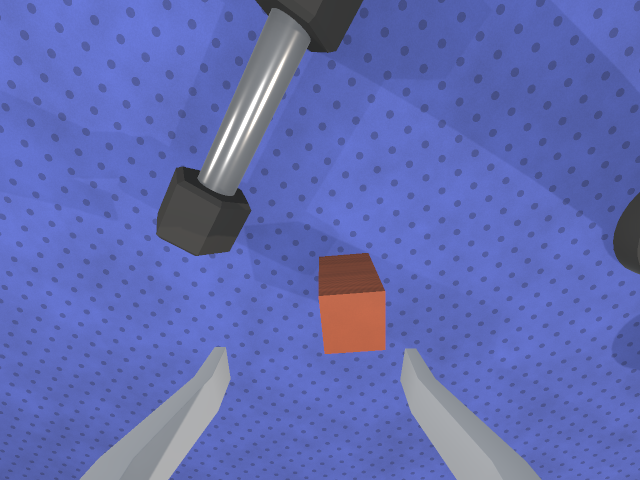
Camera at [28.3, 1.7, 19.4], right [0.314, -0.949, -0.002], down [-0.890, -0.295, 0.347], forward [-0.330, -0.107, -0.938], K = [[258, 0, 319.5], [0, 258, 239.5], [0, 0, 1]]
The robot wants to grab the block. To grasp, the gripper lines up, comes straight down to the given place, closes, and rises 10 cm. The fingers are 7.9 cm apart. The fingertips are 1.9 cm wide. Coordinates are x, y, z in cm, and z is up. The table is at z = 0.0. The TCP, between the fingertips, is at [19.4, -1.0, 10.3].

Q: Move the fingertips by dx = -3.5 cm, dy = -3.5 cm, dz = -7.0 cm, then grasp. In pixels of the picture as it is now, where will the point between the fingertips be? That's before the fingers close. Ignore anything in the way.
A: [346, 335]

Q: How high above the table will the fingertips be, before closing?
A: 3.4 cm

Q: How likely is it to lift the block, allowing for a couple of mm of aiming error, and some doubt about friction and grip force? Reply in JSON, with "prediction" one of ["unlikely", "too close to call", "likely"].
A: {"prediction": "too close to call"}

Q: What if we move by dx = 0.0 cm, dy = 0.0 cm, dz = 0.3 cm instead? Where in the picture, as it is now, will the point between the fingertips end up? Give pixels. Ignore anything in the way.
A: [315, 369]
